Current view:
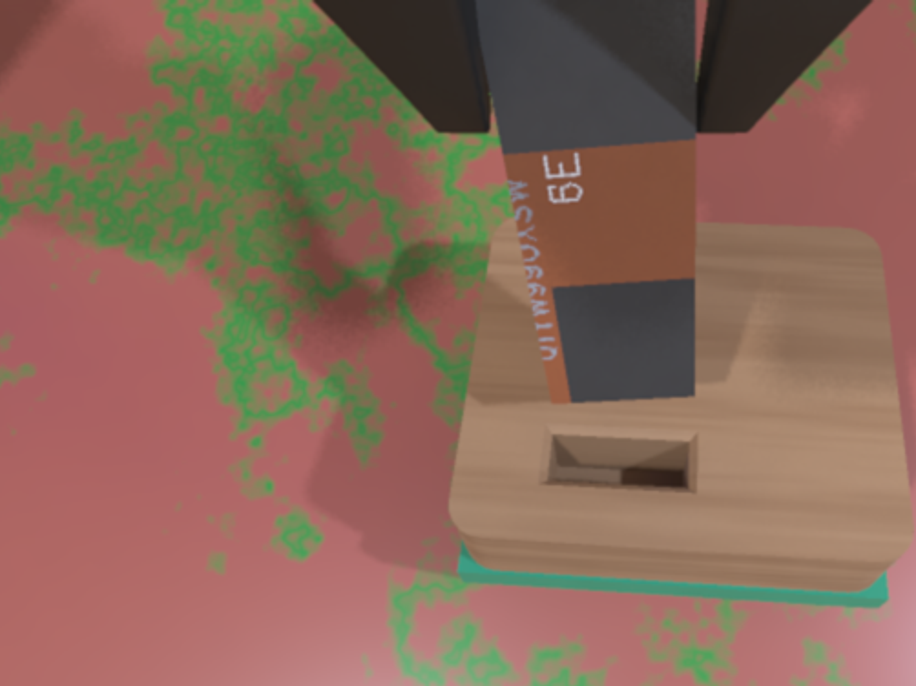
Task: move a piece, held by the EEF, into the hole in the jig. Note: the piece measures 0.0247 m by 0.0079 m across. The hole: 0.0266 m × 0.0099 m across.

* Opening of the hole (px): (619, 457)
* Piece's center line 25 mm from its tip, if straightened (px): (624, 300)
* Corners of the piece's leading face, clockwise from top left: (557, 376), (689, 368), (691, 396), (555, 404)
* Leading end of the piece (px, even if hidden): (622, 386)
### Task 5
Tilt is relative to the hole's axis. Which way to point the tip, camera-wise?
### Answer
Away from the camera.
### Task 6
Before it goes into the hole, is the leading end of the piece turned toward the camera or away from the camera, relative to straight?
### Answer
toward
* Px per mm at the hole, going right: 5.3
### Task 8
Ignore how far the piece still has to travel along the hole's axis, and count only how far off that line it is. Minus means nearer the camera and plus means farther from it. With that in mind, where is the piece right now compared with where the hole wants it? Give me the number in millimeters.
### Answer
+6.6 mm
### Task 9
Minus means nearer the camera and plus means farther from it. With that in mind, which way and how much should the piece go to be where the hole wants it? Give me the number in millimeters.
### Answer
-6.6 mm
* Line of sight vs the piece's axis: 44 deg
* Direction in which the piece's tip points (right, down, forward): [0.10, 0.66, 0.75]
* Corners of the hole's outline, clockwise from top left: (551, 430), (690, 437), (689, 485), (546, 477)
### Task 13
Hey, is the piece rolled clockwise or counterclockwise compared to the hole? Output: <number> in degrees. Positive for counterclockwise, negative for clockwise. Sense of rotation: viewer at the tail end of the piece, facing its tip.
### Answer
4
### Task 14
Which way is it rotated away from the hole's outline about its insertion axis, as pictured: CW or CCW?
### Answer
CCW
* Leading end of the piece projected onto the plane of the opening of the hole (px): (622, 426)
